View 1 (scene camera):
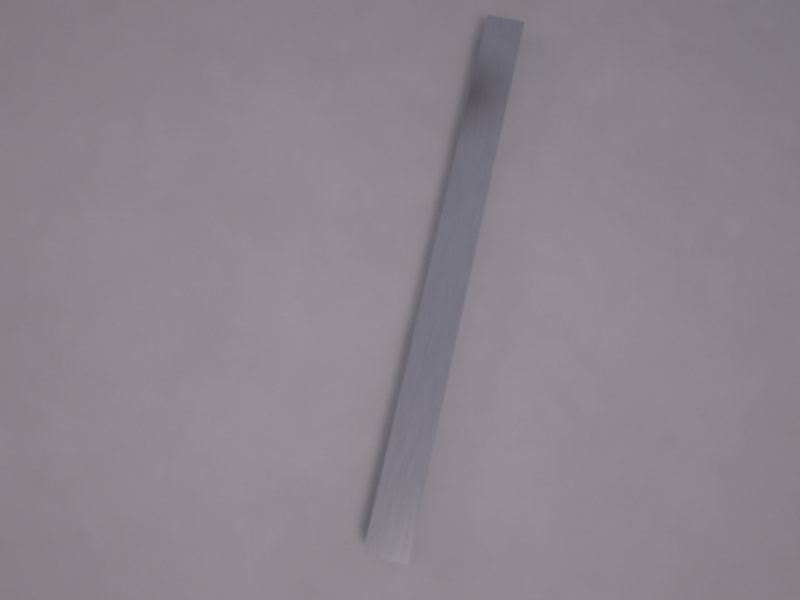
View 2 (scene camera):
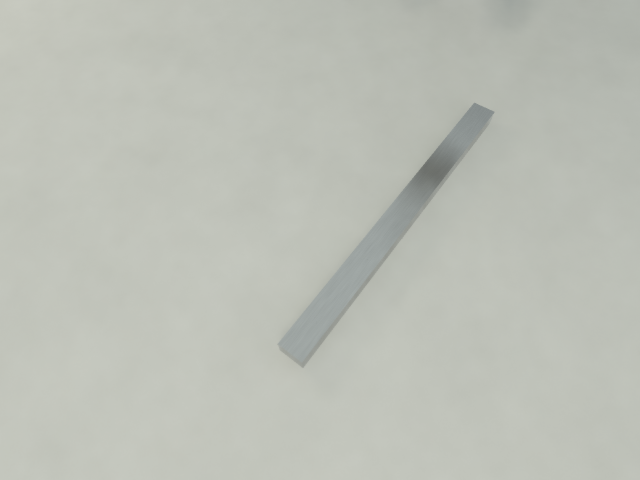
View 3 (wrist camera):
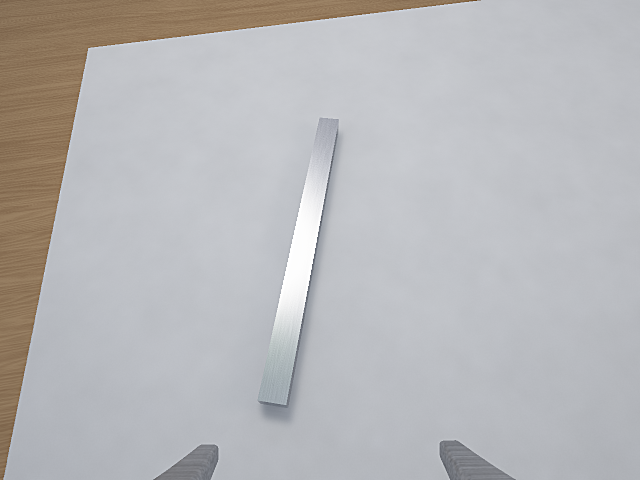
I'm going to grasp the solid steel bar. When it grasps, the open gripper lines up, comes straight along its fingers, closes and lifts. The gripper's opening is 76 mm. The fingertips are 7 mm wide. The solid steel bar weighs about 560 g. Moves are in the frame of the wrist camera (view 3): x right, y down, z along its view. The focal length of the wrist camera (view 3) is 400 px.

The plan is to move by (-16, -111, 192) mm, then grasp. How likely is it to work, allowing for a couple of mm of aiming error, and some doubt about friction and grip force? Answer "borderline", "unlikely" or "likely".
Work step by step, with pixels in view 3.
Open fingertips: (258, 194) and (350, 192)
Their height above the table: 28 mm
Way in: clear.
Between the pads: nothing. They close 15 mm short of it.
Answer: unlikely

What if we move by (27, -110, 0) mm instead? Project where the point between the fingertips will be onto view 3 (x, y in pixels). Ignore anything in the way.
(405, 132)

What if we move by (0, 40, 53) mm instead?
(326, 476)
